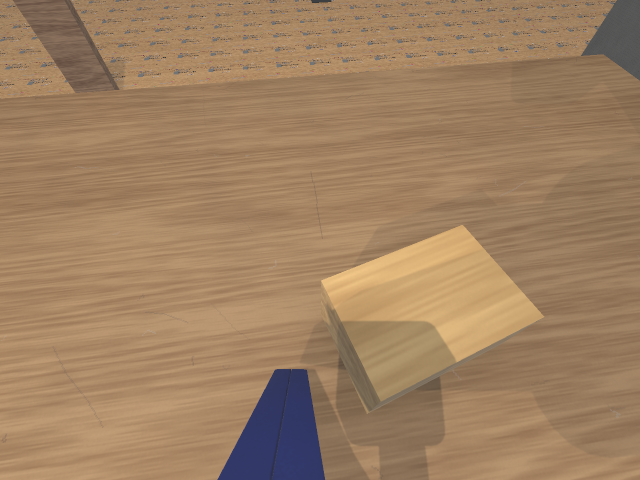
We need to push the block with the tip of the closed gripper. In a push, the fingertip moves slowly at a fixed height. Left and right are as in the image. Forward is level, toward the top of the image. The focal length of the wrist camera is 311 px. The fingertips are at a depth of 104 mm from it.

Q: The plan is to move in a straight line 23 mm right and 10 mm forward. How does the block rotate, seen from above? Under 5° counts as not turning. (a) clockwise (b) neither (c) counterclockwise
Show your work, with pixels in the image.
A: The push goes from (291, 377) to (356, 346).
In the image, it goes mostly right.
The center of mass is at (416, 315). Projected to the push's height, it's at (413, 320).
The push's line passes through the center of mass.
Pushing right, through the center of mass, slides it with almost no turn.
Answer: b

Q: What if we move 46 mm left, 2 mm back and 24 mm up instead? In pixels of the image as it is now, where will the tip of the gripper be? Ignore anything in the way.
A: (114, 366)
